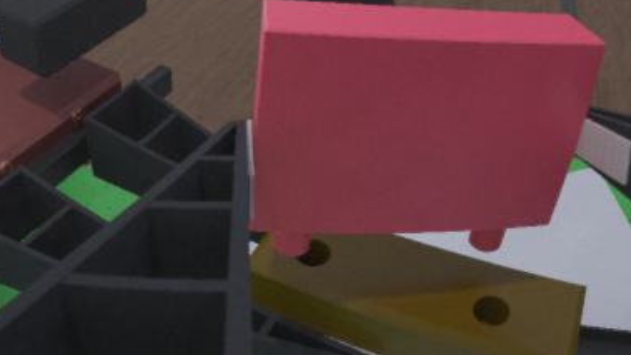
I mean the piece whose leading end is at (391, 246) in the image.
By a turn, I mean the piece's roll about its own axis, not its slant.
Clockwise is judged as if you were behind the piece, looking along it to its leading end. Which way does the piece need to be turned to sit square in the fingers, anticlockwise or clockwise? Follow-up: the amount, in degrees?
Anticlockwise, 1 degree
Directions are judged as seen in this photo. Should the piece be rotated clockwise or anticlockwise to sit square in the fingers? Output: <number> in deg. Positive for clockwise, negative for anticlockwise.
-1
